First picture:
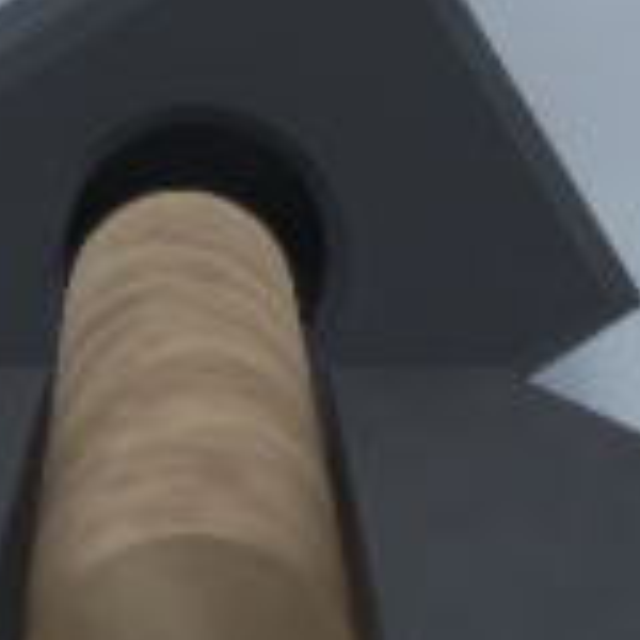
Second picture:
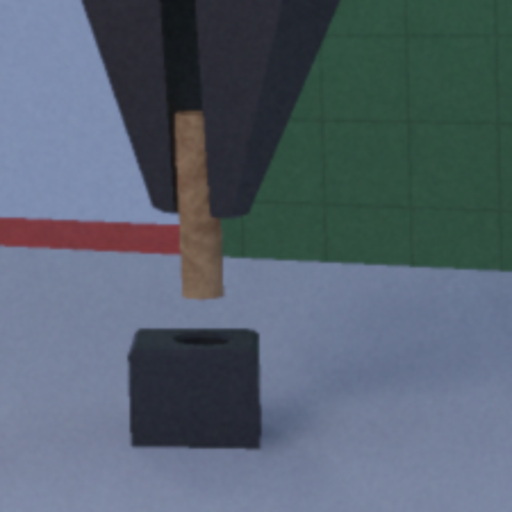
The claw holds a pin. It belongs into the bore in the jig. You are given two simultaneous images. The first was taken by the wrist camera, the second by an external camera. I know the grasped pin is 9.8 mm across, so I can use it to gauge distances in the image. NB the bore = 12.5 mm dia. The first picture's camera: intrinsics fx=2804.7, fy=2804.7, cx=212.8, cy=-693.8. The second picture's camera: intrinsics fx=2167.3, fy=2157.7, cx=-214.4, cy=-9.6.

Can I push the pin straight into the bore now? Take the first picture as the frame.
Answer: Yes. It's lined up and straight, so push it straight in.
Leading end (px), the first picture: (180, 308)
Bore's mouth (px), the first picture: (194, 263)
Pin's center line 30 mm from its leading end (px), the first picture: (186, 545)
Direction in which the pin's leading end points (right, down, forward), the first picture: [-0.02, 0.10, 0.99]
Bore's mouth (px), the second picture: (203, 338)
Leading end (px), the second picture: (203, 295)
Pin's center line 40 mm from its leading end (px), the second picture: (196, 130)
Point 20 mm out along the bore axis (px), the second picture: (201, 256)
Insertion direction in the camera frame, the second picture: [0.04, 1.00, 0.05]
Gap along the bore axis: 11 mm
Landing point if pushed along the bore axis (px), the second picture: (204, 339)
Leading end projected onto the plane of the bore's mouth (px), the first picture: (181, 250)
